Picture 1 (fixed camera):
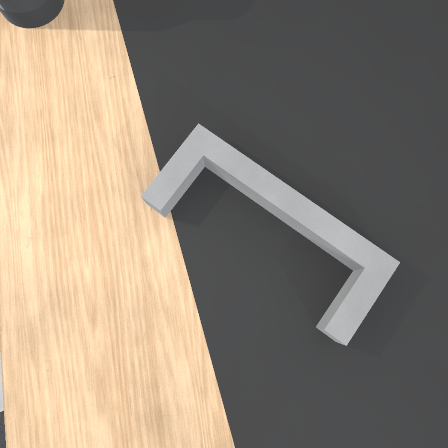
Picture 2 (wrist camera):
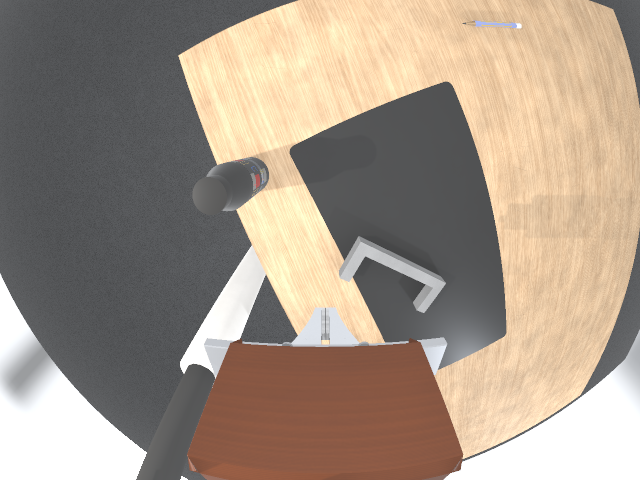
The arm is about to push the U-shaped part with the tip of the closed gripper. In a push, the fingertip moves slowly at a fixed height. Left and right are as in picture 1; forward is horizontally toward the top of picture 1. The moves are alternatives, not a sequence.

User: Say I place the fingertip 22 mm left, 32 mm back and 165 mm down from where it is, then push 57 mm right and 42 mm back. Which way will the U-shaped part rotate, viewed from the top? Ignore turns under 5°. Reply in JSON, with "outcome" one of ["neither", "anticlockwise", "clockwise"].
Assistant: {"outcome": "anticlockwise"}

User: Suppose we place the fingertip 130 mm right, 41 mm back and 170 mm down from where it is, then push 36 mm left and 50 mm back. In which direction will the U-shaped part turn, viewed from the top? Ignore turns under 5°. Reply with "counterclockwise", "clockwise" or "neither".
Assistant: clockwise

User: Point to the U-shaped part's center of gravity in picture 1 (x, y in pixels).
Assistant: [276, 218]

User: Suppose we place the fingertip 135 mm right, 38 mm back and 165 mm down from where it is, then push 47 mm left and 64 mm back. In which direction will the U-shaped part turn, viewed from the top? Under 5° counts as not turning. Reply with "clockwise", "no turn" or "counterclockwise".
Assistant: clockwise

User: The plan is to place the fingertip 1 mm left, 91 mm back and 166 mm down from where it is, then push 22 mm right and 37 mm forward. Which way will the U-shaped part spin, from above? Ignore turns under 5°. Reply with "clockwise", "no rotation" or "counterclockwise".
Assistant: clockwise

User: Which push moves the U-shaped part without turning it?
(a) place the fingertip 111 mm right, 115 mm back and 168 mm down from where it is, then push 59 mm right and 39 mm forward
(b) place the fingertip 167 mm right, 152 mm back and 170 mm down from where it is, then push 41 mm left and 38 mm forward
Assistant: (b)

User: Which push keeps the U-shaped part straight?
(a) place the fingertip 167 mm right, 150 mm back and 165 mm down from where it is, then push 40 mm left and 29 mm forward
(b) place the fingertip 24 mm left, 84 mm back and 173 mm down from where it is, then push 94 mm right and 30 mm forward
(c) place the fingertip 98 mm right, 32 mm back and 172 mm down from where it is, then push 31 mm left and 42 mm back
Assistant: (a)

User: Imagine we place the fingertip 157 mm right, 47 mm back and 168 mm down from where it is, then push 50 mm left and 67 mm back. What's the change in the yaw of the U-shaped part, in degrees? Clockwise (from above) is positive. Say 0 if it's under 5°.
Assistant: 24

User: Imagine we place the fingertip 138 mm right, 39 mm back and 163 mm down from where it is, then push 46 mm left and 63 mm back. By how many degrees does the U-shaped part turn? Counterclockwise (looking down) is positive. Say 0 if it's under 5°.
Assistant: -25
